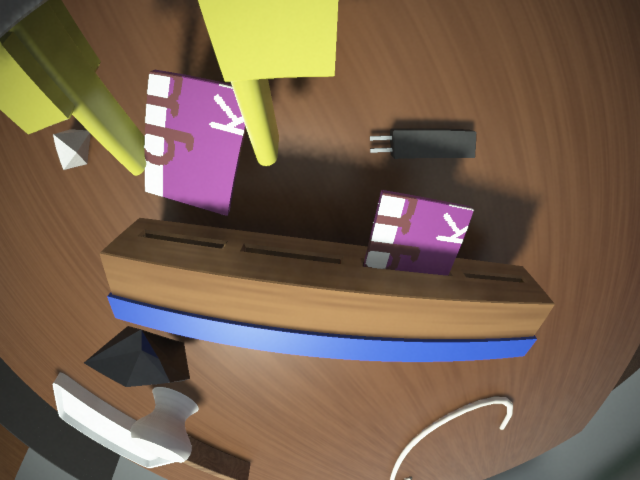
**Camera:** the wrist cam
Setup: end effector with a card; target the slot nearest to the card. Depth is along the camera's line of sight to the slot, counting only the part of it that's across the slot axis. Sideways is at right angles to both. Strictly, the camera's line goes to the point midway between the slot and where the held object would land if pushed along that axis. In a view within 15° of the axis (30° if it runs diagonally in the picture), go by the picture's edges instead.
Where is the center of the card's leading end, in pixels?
(186, 201)

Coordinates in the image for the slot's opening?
(180, 238)

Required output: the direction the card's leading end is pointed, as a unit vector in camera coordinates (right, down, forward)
[-0.33, 0.70, 0.63]

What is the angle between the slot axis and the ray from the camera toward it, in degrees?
61

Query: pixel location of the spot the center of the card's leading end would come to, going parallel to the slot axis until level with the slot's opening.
(188, 232)

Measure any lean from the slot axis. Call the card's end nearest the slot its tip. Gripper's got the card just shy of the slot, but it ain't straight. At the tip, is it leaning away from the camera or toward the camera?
Away

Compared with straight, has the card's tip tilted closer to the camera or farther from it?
Farther from the camera.

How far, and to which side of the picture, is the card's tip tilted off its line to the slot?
5° to the left

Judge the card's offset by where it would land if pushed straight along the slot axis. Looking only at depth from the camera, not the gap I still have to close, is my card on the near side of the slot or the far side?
It's on the far side.

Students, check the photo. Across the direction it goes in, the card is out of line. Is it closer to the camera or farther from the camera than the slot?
Farther
